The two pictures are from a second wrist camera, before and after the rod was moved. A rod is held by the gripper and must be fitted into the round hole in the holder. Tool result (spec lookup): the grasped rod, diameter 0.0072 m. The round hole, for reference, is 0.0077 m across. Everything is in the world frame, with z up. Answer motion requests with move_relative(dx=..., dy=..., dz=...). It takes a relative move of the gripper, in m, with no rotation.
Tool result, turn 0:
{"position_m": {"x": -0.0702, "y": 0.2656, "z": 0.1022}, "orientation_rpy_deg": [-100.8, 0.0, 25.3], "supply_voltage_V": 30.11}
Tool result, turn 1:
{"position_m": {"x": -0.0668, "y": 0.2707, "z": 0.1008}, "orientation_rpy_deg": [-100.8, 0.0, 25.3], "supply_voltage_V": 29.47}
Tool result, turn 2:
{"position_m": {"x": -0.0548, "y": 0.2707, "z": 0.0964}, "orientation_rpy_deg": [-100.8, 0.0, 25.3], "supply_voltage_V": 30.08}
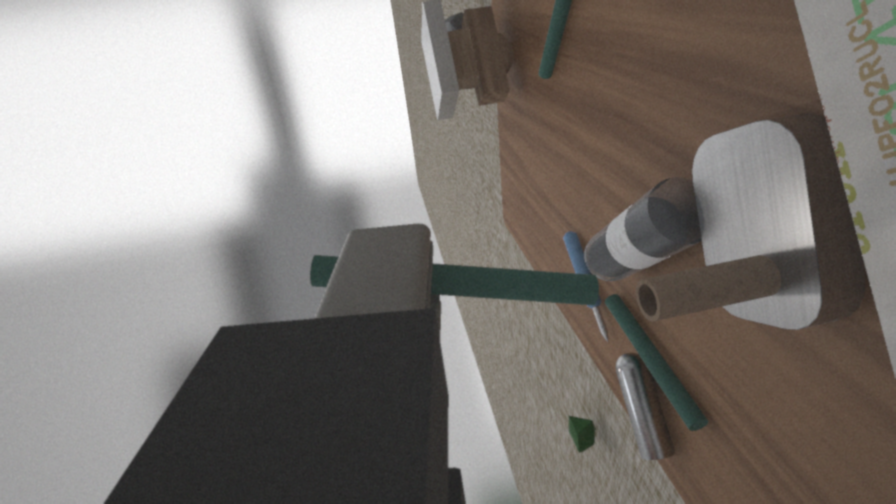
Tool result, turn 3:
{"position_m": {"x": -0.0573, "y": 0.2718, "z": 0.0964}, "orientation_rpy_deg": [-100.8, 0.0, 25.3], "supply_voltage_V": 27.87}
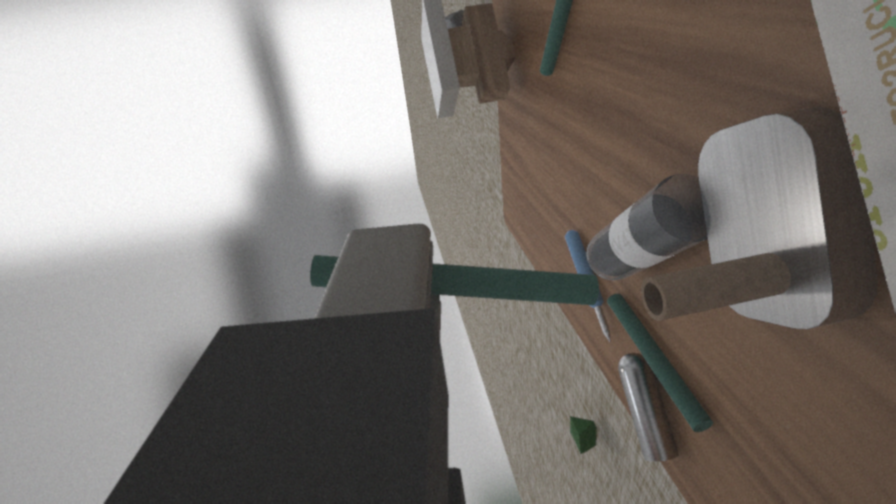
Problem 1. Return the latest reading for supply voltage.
27.87 V
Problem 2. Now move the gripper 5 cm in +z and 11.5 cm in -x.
move_relative(dx=-0.1150, dy=0.0000, dz=0.0500)
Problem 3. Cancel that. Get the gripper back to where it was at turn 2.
move_relative(dx=0.0025, dy=-0.0011, dz=0.0000)
